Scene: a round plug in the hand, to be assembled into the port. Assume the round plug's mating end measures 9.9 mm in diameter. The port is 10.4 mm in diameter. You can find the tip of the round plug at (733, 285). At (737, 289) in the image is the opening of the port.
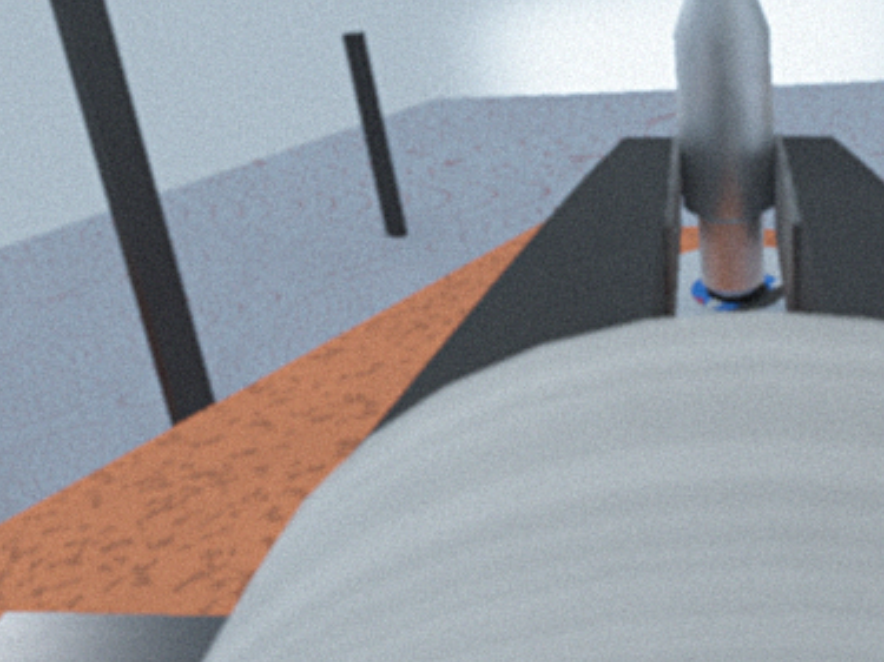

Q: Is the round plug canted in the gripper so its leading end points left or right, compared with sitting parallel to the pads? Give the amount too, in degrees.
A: Right, 2°

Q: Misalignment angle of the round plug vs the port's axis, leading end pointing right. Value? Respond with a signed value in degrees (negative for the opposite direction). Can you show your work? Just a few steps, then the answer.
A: Leading end at (733, 285)
30 mm back along its center line: (724, 100)
If it were straight, that would be at (729, 100)
The difference has a component of 5.0 px left
At about 6.85 px/mm, that's 5.0 / 6.85 = 0.7 mm
Its rear end leans asin(0.7 / 30) = 1° that way, so its leading end points right
Answer: +1

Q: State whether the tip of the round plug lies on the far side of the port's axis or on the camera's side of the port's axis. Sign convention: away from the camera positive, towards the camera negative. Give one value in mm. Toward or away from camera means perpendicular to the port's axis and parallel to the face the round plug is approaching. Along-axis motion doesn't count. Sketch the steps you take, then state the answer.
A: Leading end at (733, 285), port at (737, 289)
Gap along the axis ≈ 3.3 mm
Pushed straight in, it lands at (733, 304)
Its miss has a component of 14.5 px towards the camera
Scale that way ≈ 2.88 px/mm
Offset = 14.5 / 2.88 = 5.0 mm
Answer: -5.0

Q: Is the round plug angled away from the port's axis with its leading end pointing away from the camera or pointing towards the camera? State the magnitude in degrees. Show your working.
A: If it were straight, the round plug would be seen about 64° from end-on
It's seen about 64° from end-on
Its rear end leans 64 - 64 = 0°
Answer: 0°
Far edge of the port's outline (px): (737, 275)
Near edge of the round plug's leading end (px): (733, 295)
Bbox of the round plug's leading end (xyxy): [710, 275, 755, 295]
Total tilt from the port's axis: 1°
